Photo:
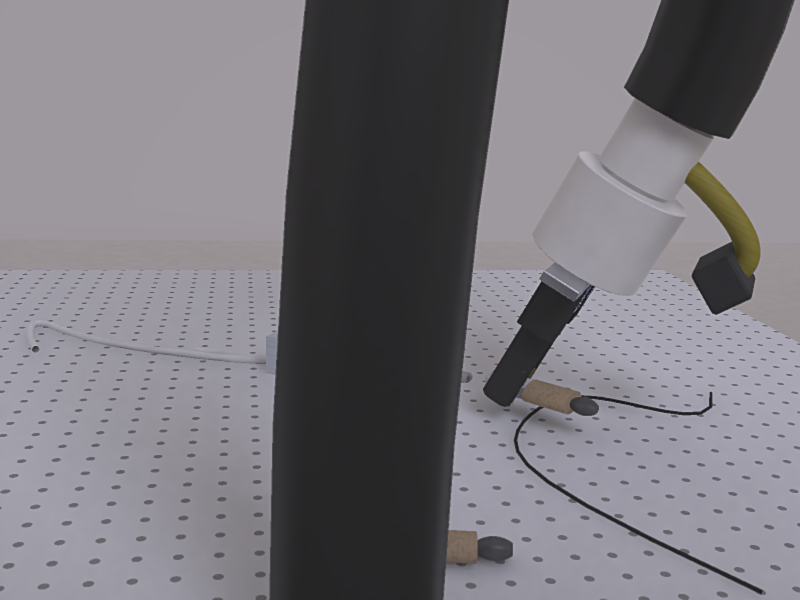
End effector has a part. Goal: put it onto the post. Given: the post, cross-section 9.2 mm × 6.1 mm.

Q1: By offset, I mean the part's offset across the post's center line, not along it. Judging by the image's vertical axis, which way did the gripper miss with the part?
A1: Up
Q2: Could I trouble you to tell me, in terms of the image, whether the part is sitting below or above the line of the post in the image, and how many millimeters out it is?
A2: Above, 1.8 mm
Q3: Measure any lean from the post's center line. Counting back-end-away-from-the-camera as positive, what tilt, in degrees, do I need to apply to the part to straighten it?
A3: 20 degrees
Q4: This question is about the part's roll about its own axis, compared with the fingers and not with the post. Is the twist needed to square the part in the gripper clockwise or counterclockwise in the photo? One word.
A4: clockwise
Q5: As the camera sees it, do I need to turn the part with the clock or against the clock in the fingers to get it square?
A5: with
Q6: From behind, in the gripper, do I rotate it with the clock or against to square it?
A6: with
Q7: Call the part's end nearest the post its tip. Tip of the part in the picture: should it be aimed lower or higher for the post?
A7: lower
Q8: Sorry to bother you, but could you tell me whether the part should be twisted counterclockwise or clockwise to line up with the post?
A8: Clockwise
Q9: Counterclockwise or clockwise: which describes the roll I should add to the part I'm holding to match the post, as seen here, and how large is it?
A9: Clockwise, 15°.
